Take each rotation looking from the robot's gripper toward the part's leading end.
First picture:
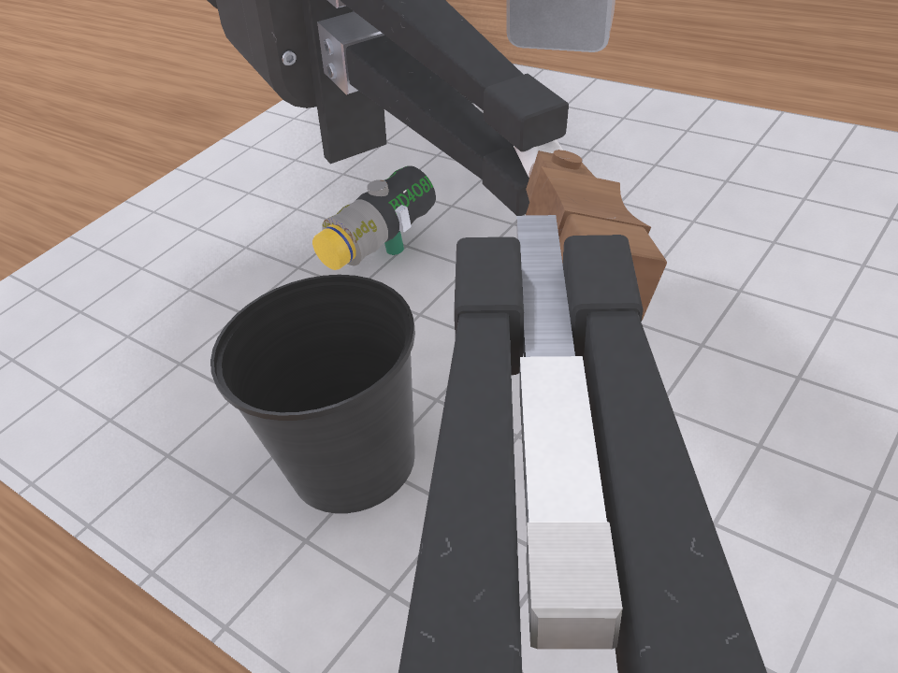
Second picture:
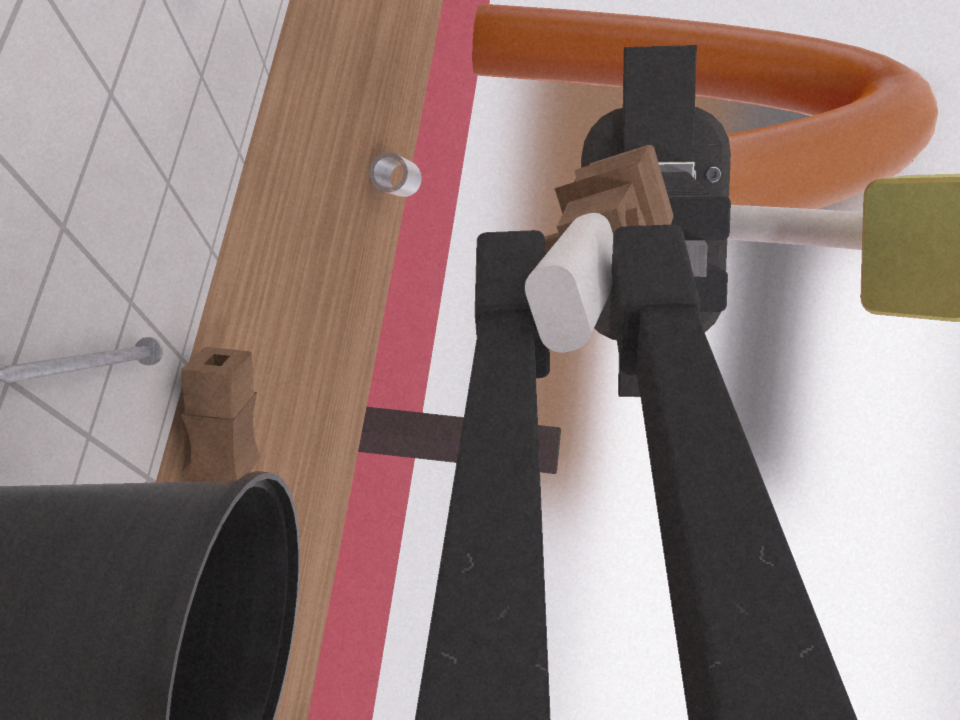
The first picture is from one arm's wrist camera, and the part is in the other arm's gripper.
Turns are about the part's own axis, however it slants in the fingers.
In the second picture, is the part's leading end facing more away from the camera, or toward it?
Away
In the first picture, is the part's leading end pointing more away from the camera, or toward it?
Toward
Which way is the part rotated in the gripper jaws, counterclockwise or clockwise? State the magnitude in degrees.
Counterclockwise, 17°
